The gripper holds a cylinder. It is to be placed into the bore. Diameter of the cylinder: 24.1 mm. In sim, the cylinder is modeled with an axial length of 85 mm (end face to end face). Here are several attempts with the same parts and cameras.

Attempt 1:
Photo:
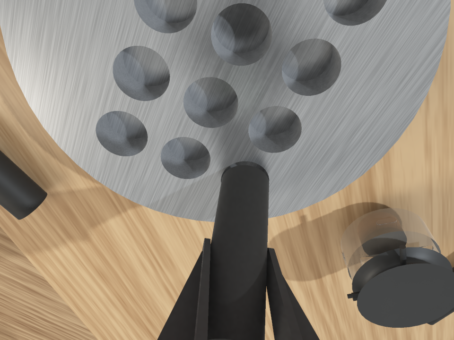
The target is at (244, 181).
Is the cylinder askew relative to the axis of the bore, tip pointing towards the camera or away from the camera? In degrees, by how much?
towards, 7 deg
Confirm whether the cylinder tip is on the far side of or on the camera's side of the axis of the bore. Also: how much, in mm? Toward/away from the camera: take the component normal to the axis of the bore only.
camera's side, 0.1 mm
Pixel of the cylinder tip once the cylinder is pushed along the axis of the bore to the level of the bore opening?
(245, 181)

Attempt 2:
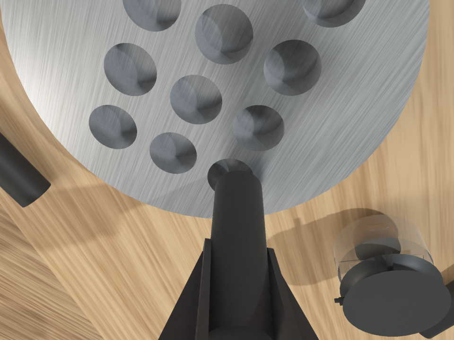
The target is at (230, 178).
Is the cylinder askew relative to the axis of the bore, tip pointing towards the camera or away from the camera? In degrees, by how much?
towards, 1 deg
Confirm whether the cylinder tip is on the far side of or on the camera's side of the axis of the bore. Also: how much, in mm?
far side, 2.6 mm
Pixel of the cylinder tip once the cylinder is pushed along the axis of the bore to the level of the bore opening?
(239, 184)

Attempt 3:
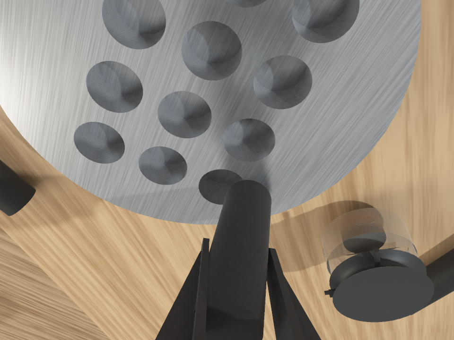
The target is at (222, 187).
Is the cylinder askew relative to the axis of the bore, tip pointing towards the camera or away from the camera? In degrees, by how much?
away, 14 deg
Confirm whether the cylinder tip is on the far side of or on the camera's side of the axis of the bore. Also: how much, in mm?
far side, 5.5 mm
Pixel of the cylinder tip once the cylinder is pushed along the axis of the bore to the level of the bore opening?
(248, 196)

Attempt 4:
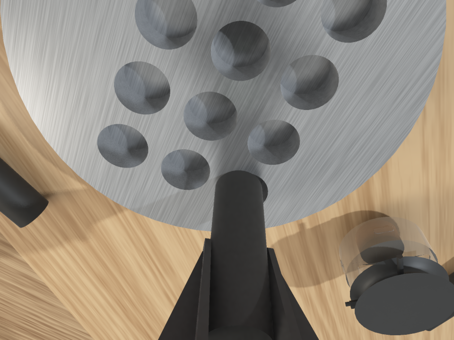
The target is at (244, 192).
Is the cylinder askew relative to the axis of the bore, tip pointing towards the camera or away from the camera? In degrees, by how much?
0 deg
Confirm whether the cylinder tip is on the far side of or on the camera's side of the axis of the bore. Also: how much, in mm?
camera's side, 1.8 mm
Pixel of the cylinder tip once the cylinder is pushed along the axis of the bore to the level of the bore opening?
(238, 189)
